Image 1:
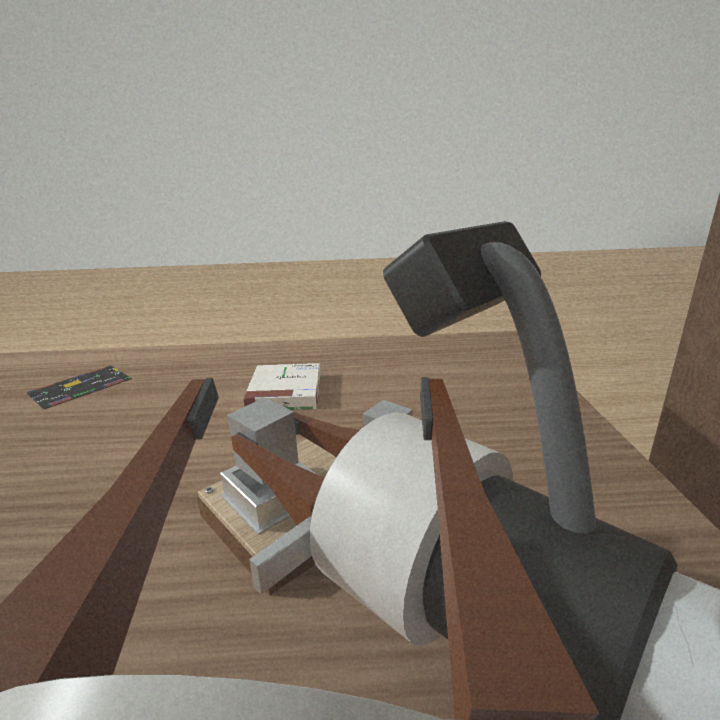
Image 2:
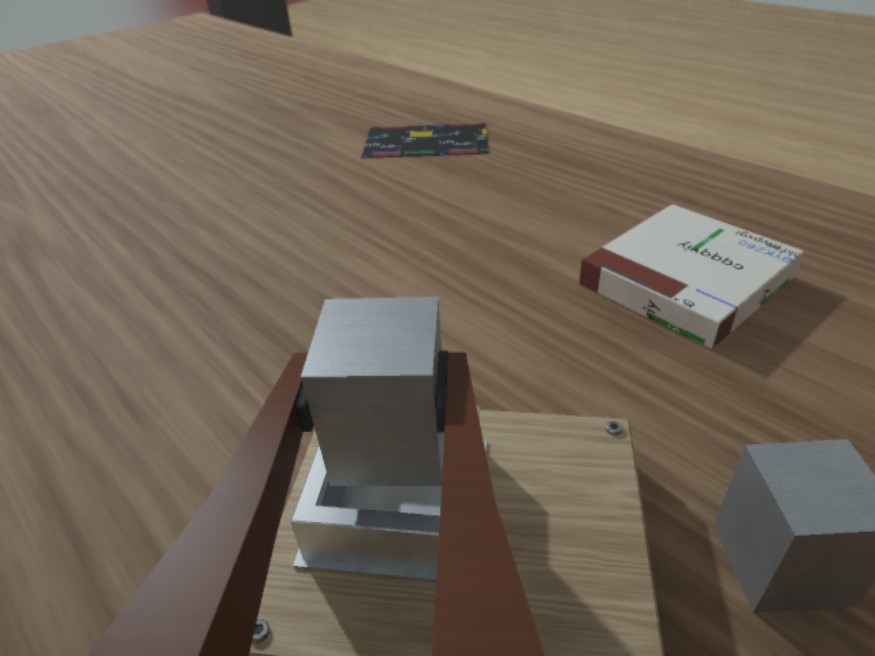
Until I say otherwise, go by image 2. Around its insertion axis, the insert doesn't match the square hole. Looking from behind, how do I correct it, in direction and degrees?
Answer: Clockwise by 5°

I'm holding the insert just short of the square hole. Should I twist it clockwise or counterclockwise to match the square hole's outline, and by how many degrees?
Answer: Clockwise, 5 degrees.

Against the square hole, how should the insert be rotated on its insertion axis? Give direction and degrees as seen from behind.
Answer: Clockwise 5°
